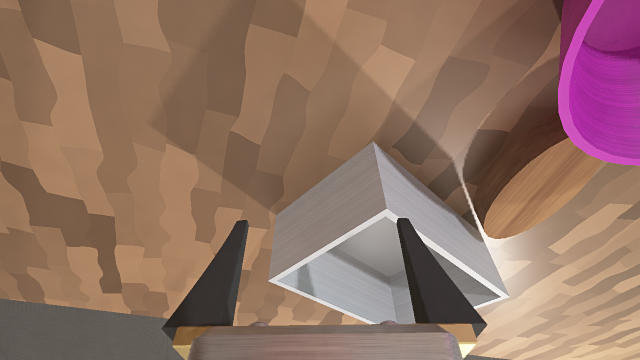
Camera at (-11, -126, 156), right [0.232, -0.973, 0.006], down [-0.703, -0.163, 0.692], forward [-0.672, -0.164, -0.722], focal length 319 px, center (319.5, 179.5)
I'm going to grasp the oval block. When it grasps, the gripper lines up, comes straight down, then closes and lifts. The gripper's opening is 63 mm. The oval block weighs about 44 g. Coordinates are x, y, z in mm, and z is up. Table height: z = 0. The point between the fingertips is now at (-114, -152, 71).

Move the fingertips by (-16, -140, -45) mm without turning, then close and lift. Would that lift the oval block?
No.

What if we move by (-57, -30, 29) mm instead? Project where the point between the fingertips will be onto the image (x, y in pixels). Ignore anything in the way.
(354, 347)
